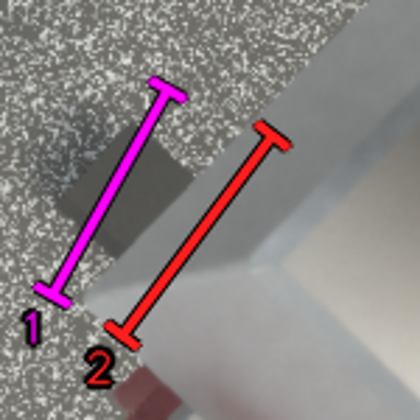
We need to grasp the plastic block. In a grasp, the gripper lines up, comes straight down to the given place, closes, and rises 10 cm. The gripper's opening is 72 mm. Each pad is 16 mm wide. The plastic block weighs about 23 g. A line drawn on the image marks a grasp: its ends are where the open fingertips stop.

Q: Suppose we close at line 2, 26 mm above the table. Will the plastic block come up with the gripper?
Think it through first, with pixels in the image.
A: Open fingertips: [122, 335] and [272, 135]
Way in: clear.
Between the pads: nothing. They close 4 mm short of it.
Answer: No
